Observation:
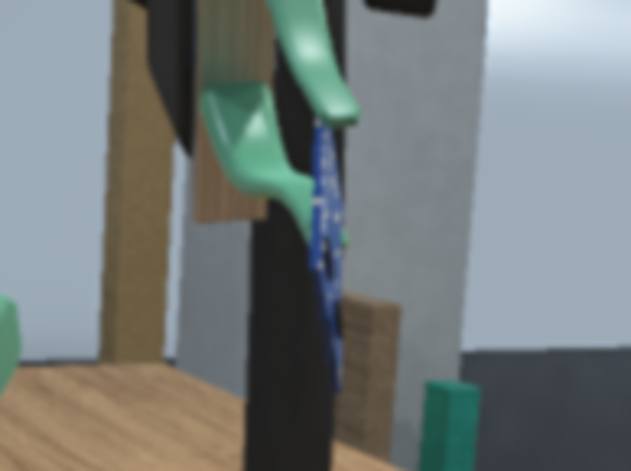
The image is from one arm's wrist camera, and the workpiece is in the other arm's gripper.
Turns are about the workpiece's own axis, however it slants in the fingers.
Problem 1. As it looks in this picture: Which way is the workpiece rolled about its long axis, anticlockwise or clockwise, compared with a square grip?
anticlockwise
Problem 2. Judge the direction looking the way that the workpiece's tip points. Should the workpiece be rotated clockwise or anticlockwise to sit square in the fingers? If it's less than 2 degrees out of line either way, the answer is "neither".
anticlockwise
